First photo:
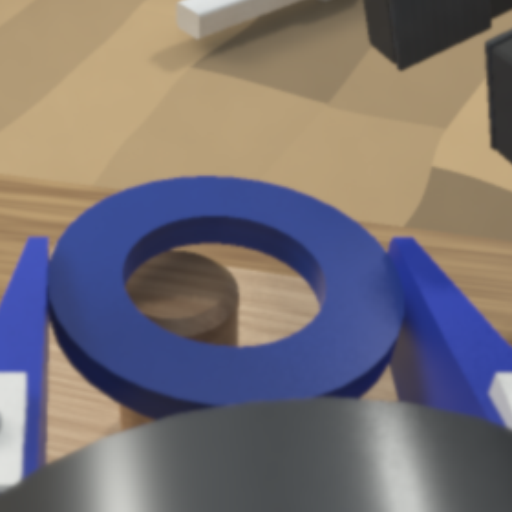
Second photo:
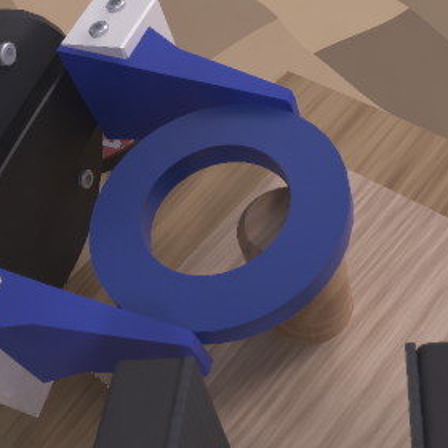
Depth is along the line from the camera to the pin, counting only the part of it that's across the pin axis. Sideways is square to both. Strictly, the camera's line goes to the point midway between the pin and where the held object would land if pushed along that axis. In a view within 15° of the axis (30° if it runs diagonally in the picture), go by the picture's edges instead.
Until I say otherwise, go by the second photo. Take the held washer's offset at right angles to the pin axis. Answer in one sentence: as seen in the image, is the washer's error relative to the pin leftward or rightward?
Its error is leftward.
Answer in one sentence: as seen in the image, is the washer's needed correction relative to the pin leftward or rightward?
Its needed correction is rightward.
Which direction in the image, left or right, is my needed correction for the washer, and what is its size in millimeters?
Right, 12 mm
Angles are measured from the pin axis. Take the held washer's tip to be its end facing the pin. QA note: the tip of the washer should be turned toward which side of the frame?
Left
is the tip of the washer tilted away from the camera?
yes
